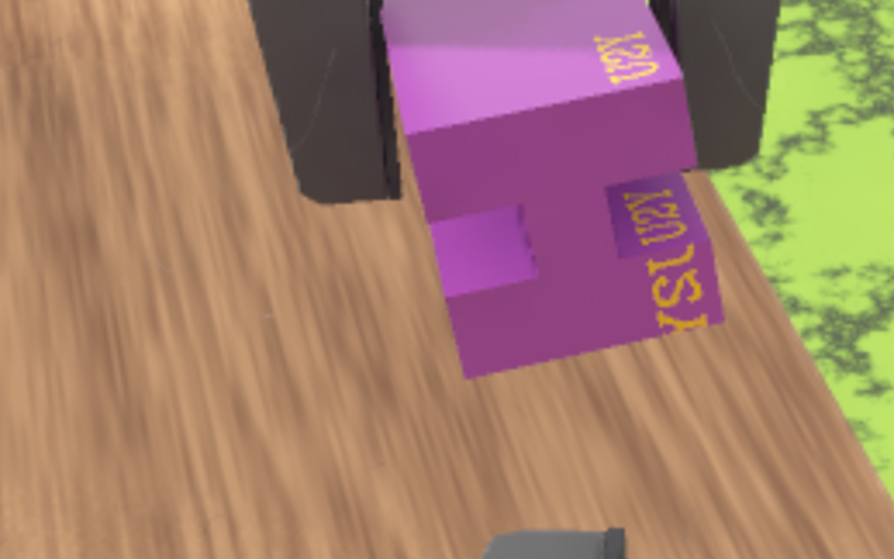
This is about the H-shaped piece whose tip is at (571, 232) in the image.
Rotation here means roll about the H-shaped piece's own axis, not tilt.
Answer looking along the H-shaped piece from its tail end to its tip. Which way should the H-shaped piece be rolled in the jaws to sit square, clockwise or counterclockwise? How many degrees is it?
7° counterclockwise
